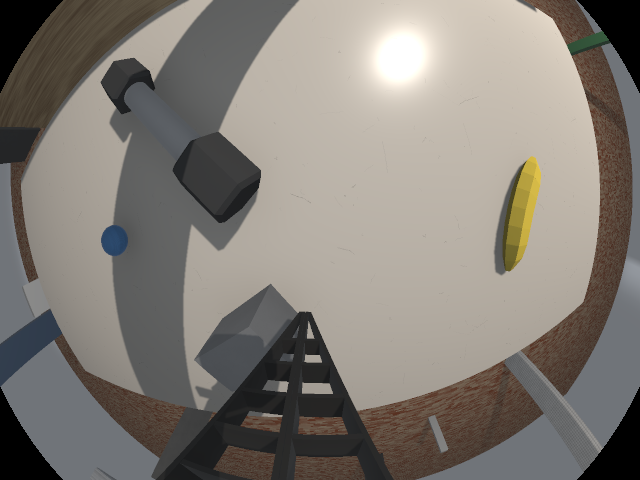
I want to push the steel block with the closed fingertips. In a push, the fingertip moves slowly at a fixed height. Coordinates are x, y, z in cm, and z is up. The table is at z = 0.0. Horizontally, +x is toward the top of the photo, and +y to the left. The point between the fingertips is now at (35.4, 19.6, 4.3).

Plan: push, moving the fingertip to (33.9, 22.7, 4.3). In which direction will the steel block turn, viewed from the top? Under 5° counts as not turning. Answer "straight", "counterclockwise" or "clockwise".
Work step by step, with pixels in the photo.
The push goes from (305, 315) to (257, 332).
In the photo, it goes mostly left.
The center of mass is at (250, 338). Projected to the push's height, it's at (244, 351).
The push's line passes above the center of mass.
Pushing left, above the center of mass, turns it counterclockwise.
Answer: counterclockwise
